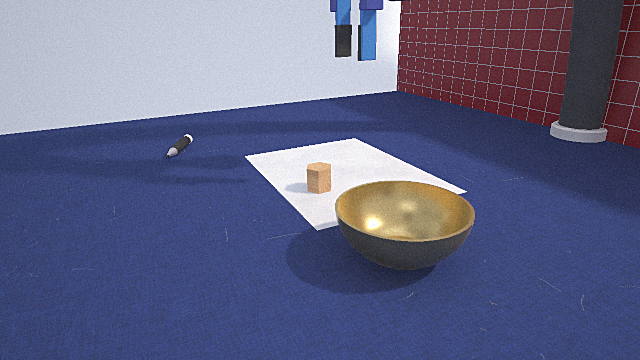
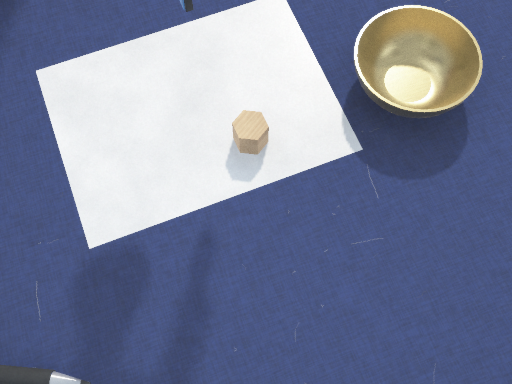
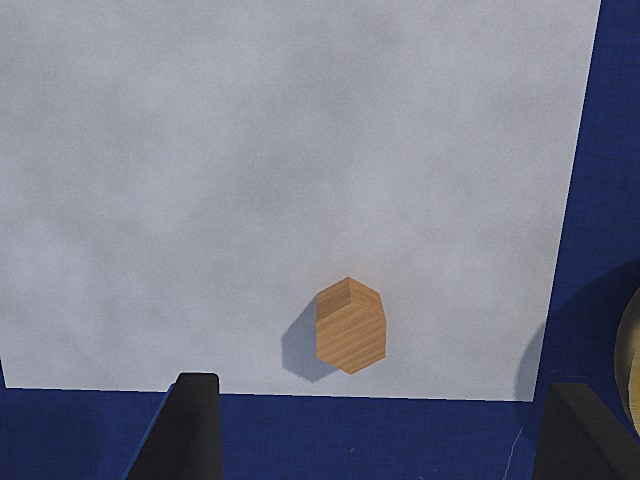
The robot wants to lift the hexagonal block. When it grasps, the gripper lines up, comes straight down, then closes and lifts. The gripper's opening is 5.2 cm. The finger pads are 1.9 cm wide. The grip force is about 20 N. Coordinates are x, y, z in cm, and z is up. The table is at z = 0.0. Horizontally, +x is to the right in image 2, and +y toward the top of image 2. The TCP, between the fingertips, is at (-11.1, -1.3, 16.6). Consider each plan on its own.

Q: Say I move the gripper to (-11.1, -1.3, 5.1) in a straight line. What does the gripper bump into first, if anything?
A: Nothing

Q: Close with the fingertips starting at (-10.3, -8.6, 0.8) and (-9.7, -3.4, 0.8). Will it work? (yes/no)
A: yes

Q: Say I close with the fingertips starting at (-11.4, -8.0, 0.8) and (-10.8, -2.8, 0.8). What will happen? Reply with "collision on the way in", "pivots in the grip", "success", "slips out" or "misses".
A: slips out

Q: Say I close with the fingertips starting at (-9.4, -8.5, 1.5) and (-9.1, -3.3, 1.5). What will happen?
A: It's held firmly, and lifts cleanly.

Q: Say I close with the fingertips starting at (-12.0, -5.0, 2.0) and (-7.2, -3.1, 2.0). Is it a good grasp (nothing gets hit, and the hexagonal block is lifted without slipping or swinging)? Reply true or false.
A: false
